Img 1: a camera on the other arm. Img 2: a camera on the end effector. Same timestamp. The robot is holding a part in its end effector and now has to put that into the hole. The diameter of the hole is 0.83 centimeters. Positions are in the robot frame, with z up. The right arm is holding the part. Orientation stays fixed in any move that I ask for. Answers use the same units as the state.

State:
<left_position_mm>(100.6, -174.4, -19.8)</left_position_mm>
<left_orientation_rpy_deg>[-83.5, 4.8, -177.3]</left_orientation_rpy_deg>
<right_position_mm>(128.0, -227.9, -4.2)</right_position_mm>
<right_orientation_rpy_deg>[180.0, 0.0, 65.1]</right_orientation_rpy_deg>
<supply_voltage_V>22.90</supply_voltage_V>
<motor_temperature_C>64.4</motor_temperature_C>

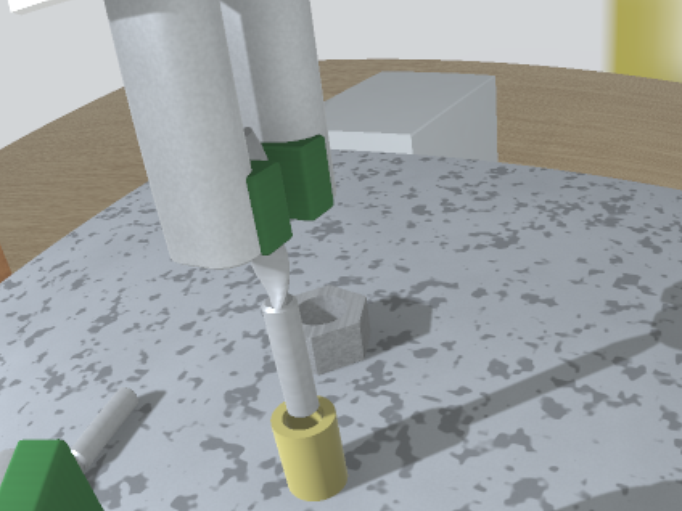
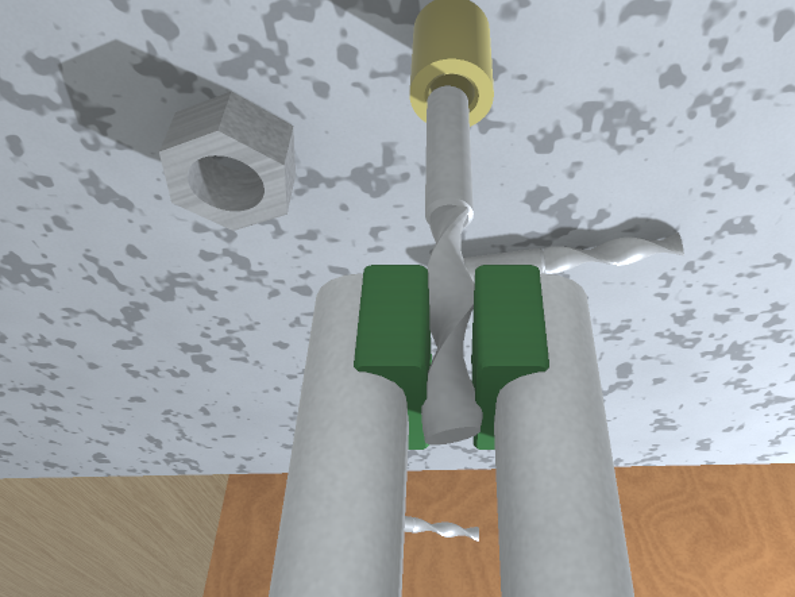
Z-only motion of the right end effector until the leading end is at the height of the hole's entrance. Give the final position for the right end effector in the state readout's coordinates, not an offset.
(128.0, -227.9, -5.7)
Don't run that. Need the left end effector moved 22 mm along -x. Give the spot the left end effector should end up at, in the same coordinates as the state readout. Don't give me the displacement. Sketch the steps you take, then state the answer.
Now at (100.6, -174.4, -19.8)
Move by (-22.0, 0.0, 0.0)
x: 100.6 - 22.0 = 78.6
y: -174.4 + 0.0 = -174.4
z: -19.8 + 0.0 = -19.8
Answer: (78.6, -174.4, -19.8)
